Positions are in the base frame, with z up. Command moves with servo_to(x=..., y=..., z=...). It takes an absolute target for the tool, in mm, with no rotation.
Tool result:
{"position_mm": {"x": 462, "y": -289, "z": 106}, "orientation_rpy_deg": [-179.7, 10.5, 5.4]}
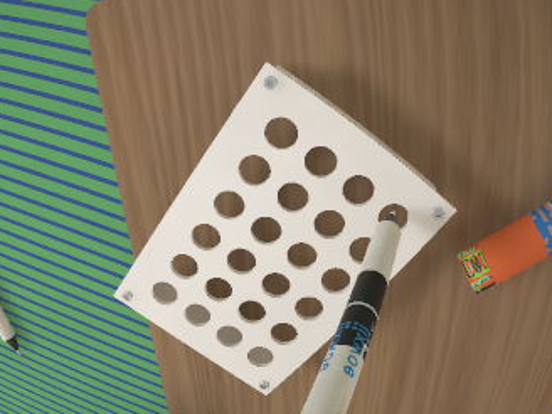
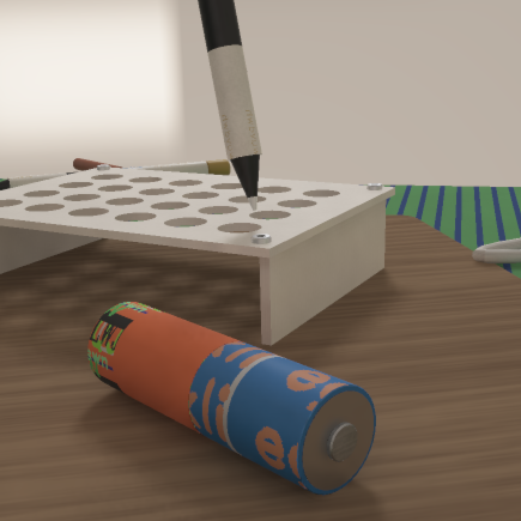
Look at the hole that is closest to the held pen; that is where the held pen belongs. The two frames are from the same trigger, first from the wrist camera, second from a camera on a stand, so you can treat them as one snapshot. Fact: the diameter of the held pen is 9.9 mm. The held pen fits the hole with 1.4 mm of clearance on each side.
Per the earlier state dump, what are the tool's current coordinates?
{"x": 462, "y": -289, "z": 106}
